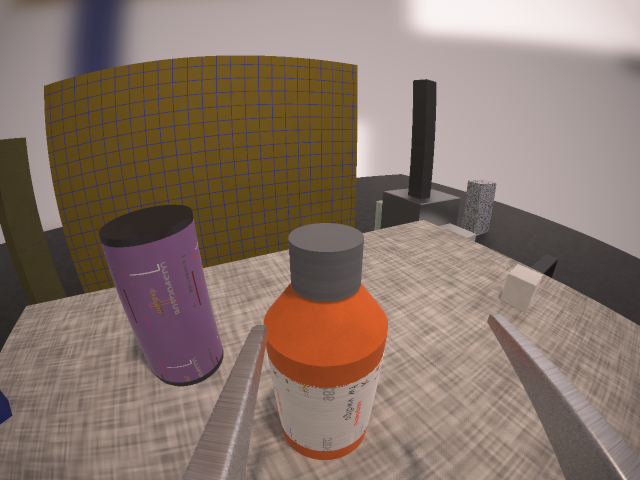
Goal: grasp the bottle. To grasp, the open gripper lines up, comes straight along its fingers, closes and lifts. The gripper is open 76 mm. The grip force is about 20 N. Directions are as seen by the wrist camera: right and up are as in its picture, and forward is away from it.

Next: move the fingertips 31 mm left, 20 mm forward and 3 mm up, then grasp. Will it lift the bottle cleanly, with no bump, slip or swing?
No.

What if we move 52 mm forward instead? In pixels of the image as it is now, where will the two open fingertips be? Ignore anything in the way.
(286, 296) and (433, 293)

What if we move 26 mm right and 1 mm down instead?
(351, 334) and (538, 314)

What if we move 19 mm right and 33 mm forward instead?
(327, 306) and (483, 297)

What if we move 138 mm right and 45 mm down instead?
(568, 389) and (632, 355)

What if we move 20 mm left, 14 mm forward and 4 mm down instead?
(223, 324) and (424, 322)

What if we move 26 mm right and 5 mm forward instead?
(348, 325) and (530, 308)

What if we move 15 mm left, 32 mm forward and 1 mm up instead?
(246, 302) and (421, 300)
